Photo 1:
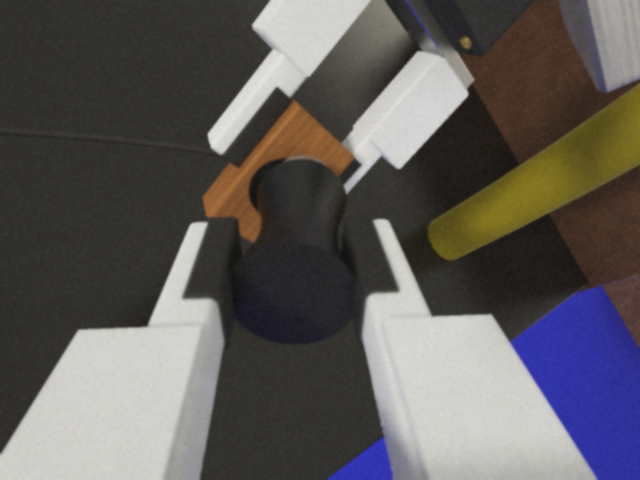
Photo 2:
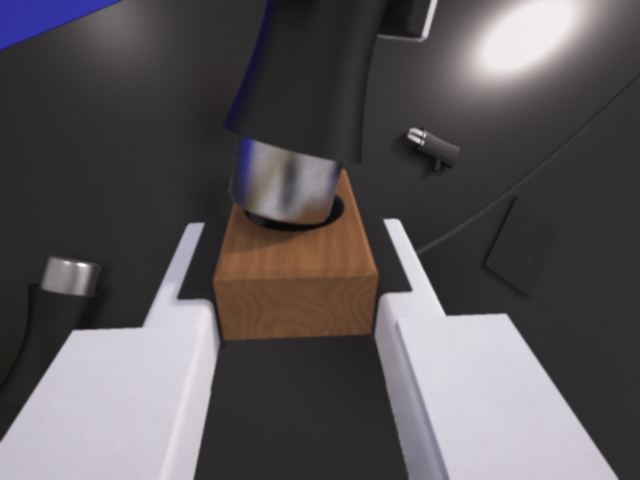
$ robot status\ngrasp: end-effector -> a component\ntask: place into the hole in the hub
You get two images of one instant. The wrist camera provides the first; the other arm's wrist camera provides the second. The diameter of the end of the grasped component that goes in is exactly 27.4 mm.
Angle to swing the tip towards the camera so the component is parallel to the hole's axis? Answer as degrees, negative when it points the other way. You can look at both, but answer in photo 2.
-13
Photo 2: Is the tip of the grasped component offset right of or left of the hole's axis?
left
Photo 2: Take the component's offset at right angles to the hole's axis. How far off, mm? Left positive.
4.3 mm
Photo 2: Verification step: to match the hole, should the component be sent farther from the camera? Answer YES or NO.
YES
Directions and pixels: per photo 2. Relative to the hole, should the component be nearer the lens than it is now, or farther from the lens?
Farther
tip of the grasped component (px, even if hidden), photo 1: [303, 184]
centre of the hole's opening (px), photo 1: [281, 190]
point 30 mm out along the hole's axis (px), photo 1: [301, 222]
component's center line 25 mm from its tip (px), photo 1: [301, 211]
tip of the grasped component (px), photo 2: [279, 206]
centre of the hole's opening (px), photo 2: [294, 205]
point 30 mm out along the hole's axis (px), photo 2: [291, 100]
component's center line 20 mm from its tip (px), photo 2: [296, 131]
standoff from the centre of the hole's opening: 4.5 mm
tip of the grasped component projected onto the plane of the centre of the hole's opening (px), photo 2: [279, 220]
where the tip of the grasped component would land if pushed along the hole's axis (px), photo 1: [301, 180]
